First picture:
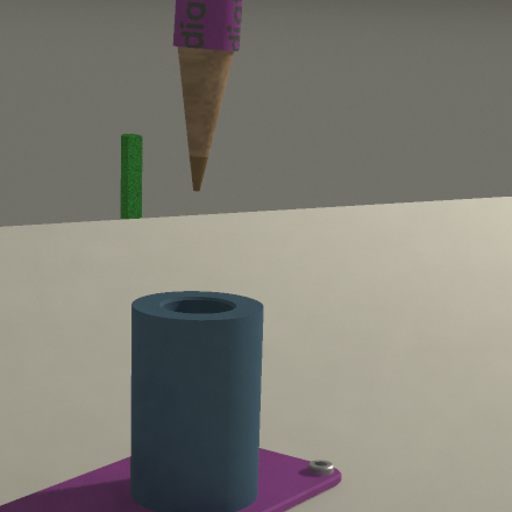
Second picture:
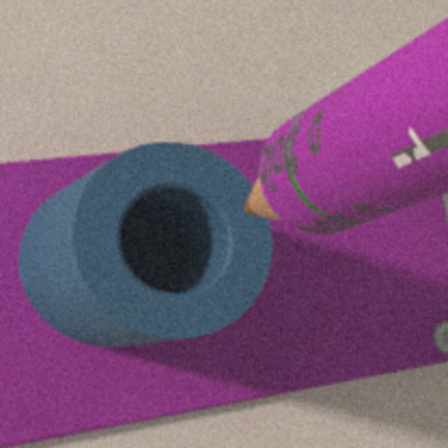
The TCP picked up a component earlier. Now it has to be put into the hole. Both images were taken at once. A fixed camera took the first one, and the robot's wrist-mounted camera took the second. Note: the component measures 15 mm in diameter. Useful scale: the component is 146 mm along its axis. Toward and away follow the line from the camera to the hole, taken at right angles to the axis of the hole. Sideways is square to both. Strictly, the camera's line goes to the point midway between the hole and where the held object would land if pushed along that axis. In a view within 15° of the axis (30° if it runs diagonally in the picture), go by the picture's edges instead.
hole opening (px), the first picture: (198, 304)
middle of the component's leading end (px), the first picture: (196, 190)
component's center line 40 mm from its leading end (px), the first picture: (208, 13)
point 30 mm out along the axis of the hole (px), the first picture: (200, 179)
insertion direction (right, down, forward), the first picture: [-0.03, 0.97, 0.25]
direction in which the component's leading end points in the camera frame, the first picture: [-0.08, 0.97, 0.23]
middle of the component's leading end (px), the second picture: (249, 208)
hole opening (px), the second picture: (176, 240)
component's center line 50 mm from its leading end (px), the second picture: (367, 150)
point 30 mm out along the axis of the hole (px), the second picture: (233, 220)
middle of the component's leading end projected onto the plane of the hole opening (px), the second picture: (195, 228)
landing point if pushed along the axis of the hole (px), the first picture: (194, 308)

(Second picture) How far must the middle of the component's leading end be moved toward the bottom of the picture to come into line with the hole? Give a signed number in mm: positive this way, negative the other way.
1

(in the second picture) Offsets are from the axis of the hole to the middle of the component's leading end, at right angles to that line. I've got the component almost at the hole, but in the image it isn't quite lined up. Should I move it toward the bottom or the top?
bottom

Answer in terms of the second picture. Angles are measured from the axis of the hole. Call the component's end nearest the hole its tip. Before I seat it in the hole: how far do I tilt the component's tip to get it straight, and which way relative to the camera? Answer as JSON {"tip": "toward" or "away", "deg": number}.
{"tip": "toward", "deg": 2}

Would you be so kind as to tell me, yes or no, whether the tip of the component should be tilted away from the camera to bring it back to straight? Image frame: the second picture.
No

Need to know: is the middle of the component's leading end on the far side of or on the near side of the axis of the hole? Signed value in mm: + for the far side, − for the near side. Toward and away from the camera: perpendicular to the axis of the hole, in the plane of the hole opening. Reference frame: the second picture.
4

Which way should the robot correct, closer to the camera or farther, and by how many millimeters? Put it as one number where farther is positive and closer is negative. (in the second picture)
-4 mm

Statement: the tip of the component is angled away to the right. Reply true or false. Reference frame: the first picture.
false

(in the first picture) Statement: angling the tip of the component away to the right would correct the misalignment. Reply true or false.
true
